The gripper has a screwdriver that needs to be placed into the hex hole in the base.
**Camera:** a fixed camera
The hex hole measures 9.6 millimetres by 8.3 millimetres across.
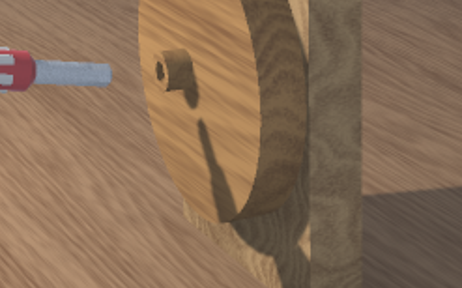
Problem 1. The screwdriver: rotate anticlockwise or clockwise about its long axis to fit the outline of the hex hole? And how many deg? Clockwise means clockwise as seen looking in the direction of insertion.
Hard to tell from this view: probably between 6° clockwise and 32° anticlockwise. A closer look or another angle would help.
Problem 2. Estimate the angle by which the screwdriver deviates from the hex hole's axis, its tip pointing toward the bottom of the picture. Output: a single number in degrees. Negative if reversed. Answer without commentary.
11
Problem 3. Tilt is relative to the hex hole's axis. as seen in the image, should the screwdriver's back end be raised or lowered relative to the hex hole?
it should be lowered.
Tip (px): (108, 75)
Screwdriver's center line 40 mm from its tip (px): (8, 70)
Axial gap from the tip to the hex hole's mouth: 2.16 cm
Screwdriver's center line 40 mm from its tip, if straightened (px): (7, 90)
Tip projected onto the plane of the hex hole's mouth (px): (160, 67)
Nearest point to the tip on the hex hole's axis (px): (108, 79)
